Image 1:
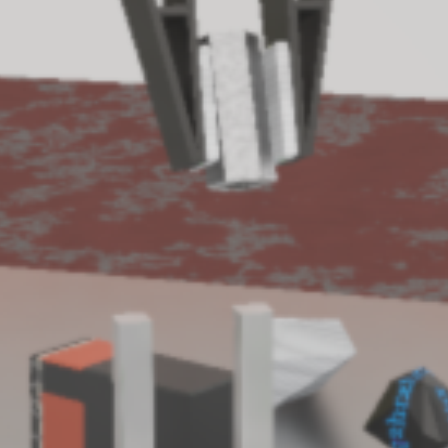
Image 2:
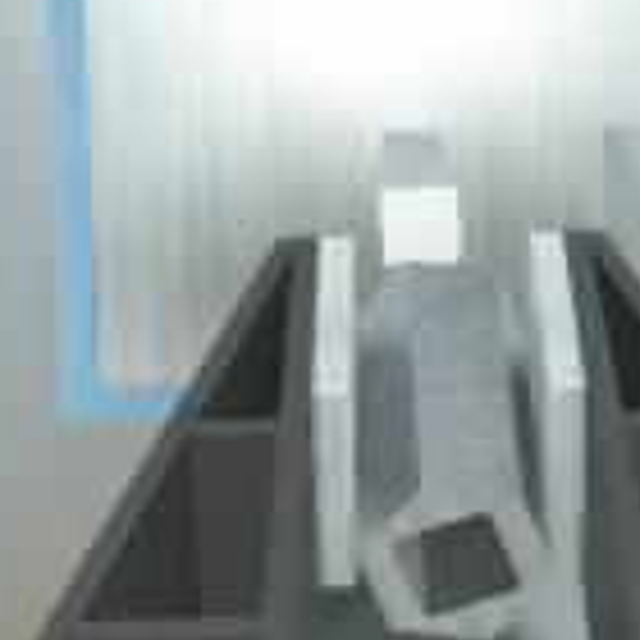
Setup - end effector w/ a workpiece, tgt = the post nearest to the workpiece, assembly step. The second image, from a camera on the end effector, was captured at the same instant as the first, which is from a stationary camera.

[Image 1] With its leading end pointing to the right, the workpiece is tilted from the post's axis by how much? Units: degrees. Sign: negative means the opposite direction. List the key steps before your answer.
Leading end at (241, 185)
20 mm back along its center line: (229, 81)
If it were straight, that would be at (241, 80)
The difference has a component of 11.8 px to the left
At about 5.37 px/mm, that's 11.8 / 5.37 = 2.2 mm
Its rear end leans asin(2.2 / 20) = 6° that way, so its leading end points to the right
Answer: 6
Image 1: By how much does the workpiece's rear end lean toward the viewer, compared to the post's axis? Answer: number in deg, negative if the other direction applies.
-21
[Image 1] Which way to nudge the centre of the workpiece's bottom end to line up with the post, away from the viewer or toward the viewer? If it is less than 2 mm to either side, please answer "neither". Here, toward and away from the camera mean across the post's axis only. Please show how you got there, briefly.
Leading end at (241, 185), post at (253, 308)
Gap along the axis ≈ 23.0 mm
Pushed straight on, it lands at (242, 303)
Its miss has a component of 5.6 px away from the viewer
Scale that way ≈ 1.4 px/mm
Offset = 5.6 / 1.4 = 4.0 mm
Answer: Toward
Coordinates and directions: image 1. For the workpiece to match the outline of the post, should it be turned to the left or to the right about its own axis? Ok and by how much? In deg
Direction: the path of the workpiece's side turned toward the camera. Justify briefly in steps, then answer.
Across its leading end, its midline runs from (216, 185) to (266, 184)
Matched to the post, that would run from (212, 187) to (270, 182)
So it's rolled about 20° to the right
Answer: 20° left
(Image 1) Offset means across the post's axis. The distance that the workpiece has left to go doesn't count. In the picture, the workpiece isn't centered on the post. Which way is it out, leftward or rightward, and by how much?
Leftward, 2.0 mm
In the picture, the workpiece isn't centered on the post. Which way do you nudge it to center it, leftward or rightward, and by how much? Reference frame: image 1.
Rightward, 2.0 mm
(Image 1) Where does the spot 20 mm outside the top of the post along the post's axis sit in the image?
(252, 205)
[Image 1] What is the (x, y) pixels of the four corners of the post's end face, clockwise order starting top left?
(232, 305), (264, 303), (274, 311), (241, 314)
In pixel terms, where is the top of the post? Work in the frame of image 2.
(420, 226)
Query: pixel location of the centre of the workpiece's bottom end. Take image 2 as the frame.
(438, 327)
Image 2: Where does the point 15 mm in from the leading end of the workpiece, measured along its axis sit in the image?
(447, 444)
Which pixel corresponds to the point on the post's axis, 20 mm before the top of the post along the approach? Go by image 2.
(425, 263)
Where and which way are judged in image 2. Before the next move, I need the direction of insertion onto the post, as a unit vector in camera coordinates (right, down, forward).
[-0.03, -0.10, 0.99]
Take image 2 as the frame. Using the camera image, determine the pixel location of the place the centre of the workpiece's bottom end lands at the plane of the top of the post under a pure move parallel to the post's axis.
(431, 277)
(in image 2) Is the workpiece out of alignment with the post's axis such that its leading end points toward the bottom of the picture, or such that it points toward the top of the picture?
Up
